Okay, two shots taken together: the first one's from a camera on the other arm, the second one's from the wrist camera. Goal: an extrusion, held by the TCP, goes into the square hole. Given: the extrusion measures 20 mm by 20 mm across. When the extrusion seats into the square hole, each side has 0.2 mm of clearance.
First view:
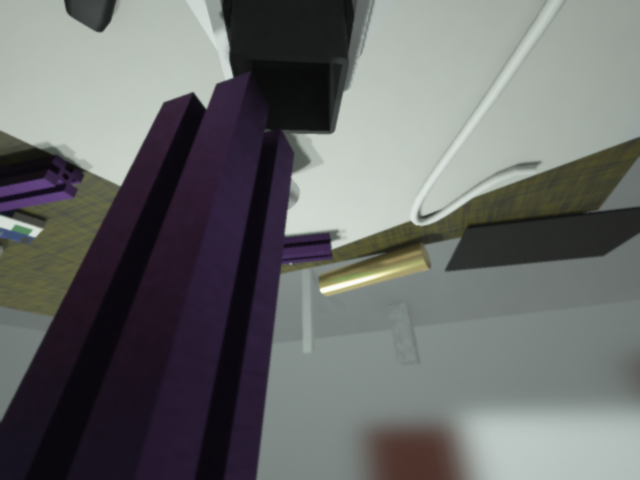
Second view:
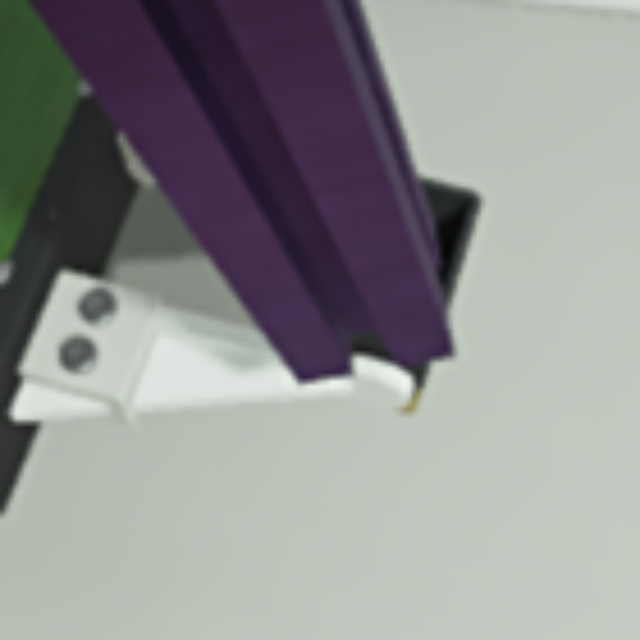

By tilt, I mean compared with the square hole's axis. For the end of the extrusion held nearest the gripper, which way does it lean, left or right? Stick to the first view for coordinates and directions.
left
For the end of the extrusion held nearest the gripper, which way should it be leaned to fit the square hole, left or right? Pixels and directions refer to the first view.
right
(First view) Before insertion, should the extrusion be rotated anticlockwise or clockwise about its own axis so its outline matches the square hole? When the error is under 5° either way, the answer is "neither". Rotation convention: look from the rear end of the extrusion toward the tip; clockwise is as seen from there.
clockwise
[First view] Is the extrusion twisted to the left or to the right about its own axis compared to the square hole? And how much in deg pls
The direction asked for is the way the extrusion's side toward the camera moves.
left, 24°
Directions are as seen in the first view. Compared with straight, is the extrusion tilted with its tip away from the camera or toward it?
It's tilted with its tip away from the camera.
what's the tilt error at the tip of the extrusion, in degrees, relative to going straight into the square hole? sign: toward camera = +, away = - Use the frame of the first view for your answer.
-13°
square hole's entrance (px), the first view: [290, 100]
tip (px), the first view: [234, 129]
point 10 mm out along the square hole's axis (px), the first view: [290, 138]
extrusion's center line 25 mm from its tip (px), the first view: [207, 224]
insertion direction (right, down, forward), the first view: [-0.04, -0.96, 0.29]
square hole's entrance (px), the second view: [380, 241]
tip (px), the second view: [365, 300]
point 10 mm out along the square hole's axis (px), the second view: [386, 207]
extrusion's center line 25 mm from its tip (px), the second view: [324, 215]
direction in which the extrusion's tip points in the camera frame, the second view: [0.33, 0.37, 0.87]
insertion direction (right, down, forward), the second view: [0.08, 0.39, 0.92]
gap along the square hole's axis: 7.2 mm
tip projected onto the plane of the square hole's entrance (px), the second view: [361, 322]
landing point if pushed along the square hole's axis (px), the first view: [235, 102]
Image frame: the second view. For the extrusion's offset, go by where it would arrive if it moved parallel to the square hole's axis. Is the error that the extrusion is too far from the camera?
No
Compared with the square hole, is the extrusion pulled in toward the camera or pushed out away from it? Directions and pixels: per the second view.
Pulled in
